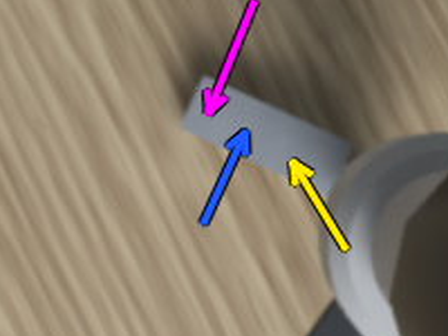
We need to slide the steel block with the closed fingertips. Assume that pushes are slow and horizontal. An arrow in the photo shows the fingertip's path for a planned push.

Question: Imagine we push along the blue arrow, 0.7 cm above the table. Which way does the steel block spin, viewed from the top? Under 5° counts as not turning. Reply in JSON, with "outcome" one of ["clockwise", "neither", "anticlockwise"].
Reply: {"outcome": "clockwise"}
